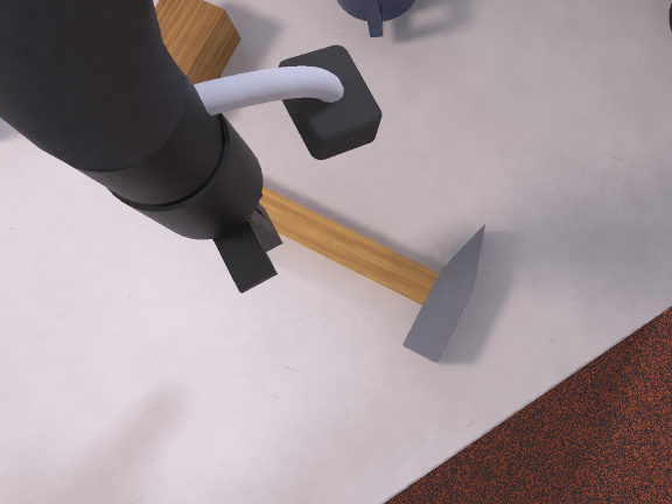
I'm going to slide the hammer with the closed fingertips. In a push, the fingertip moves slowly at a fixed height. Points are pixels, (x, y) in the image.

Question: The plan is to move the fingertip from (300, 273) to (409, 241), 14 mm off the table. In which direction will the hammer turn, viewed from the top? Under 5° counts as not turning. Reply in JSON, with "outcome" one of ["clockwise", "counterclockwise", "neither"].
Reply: {"outcome": "clockwise"}
